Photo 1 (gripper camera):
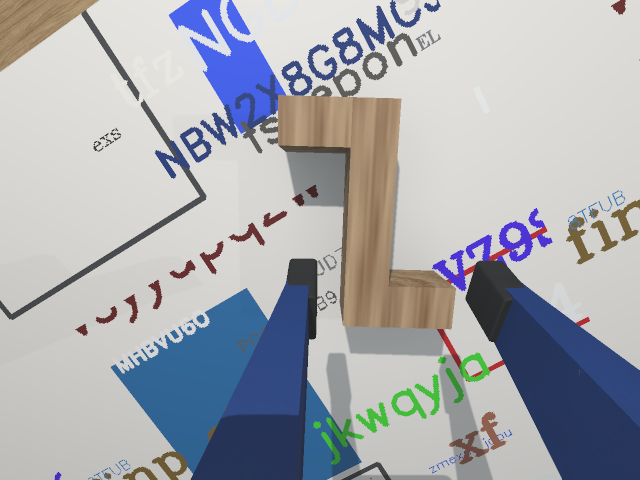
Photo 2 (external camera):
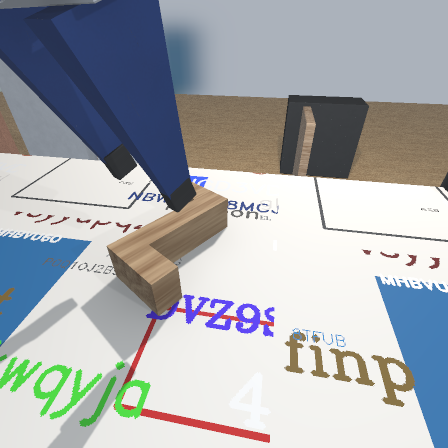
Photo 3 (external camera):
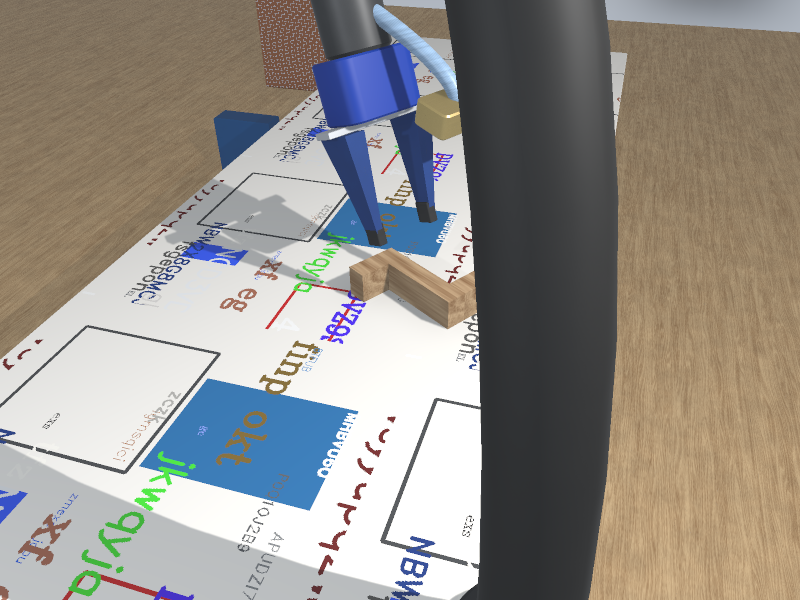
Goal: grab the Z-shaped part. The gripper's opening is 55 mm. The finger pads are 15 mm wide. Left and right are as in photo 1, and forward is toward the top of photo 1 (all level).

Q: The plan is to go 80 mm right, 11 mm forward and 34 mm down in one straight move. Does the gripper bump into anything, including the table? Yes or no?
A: No
